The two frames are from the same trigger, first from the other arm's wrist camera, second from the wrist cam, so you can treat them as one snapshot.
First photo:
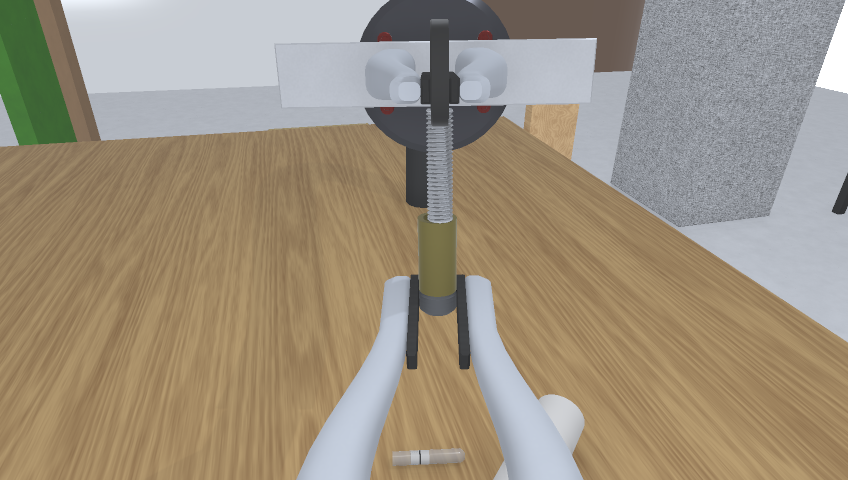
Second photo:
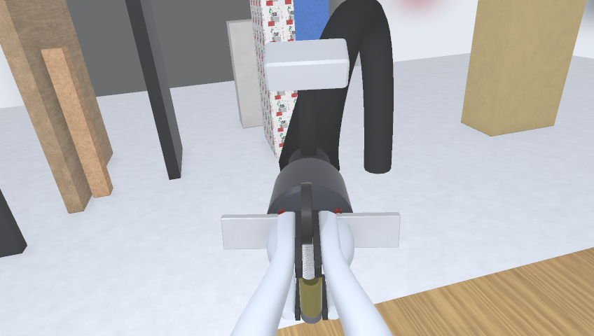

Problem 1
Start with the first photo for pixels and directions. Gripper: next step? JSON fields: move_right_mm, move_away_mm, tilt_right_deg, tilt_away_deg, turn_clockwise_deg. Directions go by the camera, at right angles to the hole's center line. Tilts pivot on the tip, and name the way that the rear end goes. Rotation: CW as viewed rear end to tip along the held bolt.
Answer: {"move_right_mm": -0.7, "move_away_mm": 2.1, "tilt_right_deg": 0, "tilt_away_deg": 0, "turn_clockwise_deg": 0}
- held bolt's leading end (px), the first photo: (440, 219)
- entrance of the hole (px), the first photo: (437, 217)
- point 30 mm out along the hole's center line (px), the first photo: (436, 83)
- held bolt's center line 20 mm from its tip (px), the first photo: (439, 131)
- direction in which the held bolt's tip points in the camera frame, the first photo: [0.02, 0.94, 0.35]
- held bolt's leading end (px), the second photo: (308, 274)
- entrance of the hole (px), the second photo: (310, 278)
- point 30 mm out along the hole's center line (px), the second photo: (309, 221)
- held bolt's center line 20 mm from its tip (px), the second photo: (307, 237)
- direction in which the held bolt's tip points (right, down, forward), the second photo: [0.04, 0.83, 0.56]
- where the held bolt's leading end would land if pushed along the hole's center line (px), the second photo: (308, 274)
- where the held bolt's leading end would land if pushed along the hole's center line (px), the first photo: (440, 220)
